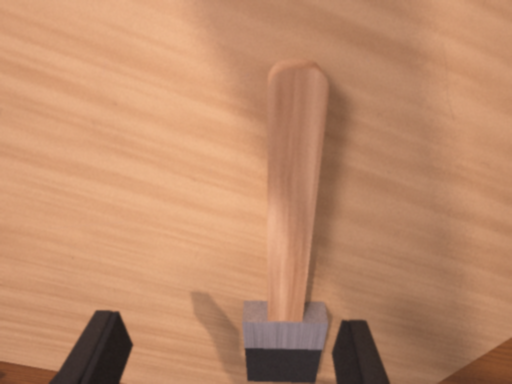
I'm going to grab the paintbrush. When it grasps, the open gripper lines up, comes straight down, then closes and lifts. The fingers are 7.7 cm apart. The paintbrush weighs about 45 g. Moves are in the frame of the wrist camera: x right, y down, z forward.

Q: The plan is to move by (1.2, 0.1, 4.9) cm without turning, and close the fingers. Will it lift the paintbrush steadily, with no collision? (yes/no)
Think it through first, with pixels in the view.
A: Open fingertips: (189, 289) and (335, 295)
Their height above the table: 0.3 cm
Way in: clear.
The fingers overlap it by 1.0 cm from their tips.
Width at the pads: 4.4 cm
Once gripped, the pads press on it head-on.
Weight: about 45 g
Center of mass: (284, 303), 0.1 cm horizontally from the middle of where it's gripped
The pads can hold that.
Answer: yes

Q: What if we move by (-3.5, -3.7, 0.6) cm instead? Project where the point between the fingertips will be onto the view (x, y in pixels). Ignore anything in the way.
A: (141, 228)
